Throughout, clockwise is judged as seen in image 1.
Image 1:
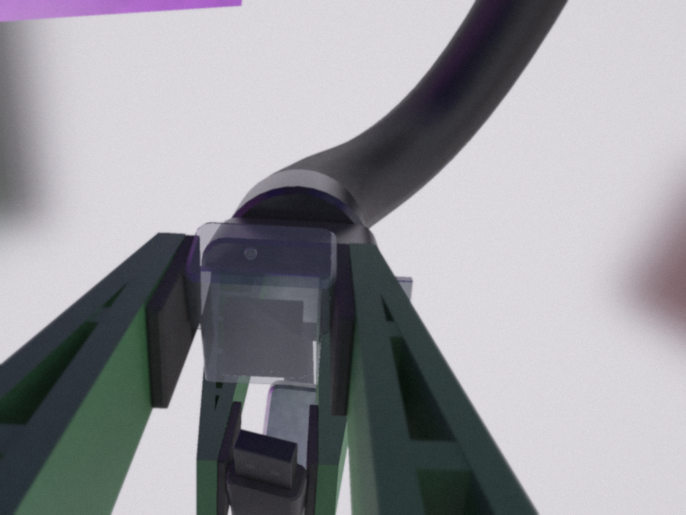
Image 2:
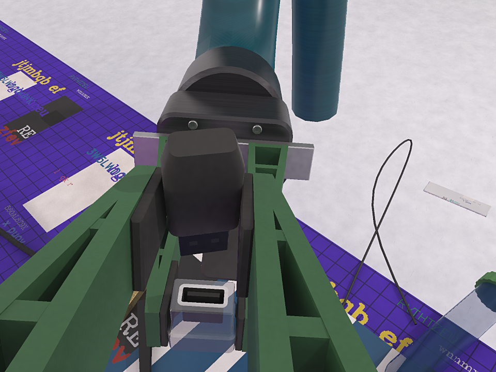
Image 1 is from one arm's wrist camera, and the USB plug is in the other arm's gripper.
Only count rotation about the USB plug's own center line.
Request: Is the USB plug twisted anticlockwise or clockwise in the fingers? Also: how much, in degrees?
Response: Clockwise, 13°
